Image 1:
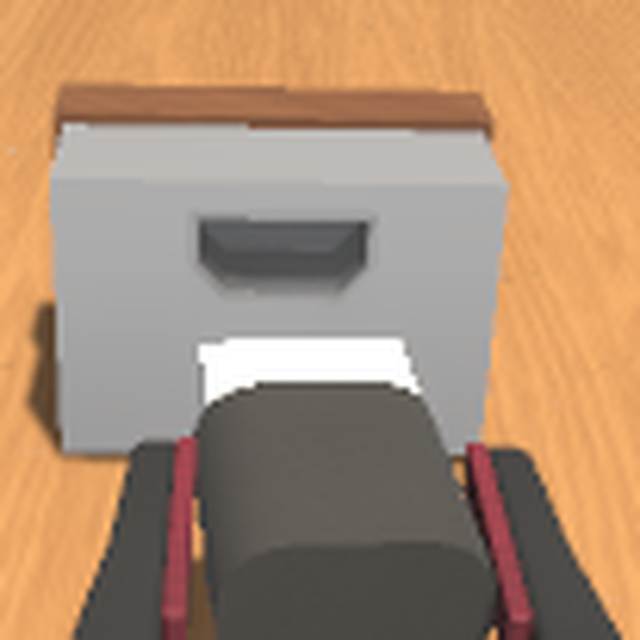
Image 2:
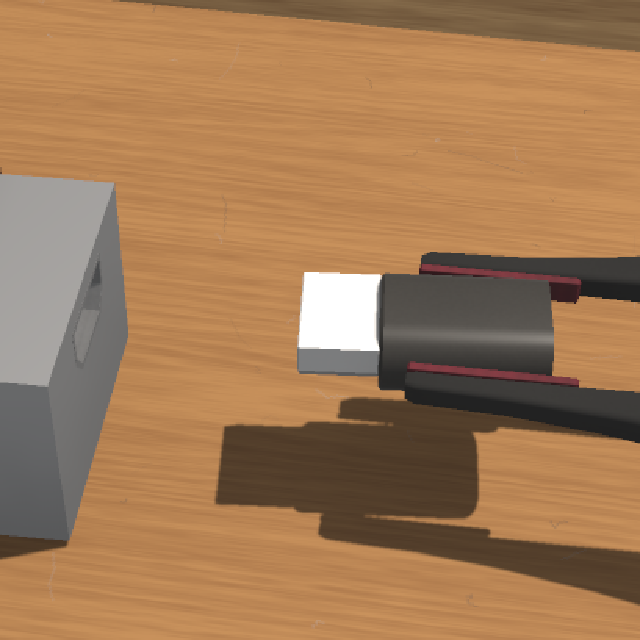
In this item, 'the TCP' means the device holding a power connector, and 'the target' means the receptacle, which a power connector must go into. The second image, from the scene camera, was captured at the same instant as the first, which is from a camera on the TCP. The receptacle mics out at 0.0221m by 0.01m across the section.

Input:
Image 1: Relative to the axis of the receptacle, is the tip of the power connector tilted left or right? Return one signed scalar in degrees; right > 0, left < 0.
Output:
-4
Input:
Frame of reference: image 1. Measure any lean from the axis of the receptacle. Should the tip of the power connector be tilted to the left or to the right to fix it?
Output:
The tip should be tilted to the right.
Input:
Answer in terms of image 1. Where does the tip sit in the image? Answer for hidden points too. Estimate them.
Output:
(298, 379)
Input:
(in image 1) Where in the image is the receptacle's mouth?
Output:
(283, 256)
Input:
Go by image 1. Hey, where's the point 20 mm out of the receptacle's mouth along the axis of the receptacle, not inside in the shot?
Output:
(289, 317)
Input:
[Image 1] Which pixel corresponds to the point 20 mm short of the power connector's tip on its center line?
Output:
(320, 467)
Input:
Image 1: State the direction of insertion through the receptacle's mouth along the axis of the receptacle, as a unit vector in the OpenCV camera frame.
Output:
[-0.04, -0.52, 0.86]
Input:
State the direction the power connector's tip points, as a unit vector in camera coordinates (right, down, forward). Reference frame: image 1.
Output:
[-0.10, -0.51, 0.85]
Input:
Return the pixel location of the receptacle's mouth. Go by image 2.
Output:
(88, 316)
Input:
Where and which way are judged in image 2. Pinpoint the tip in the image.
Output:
(300, 327)
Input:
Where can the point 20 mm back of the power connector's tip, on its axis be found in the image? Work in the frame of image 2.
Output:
(407, 332)
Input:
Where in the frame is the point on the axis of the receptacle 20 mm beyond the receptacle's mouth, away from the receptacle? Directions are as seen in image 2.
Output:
(193, 325)
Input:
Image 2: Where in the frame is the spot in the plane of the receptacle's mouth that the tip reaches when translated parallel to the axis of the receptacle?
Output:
(88, 310)
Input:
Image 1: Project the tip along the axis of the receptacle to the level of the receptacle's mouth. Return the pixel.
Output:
(284, 246)
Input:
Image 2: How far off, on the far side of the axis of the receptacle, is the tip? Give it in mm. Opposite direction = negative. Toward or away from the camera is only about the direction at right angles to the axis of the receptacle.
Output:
-1
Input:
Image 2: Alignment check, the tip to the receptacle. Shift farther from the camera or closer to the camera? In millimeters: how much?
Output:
1 mm farther
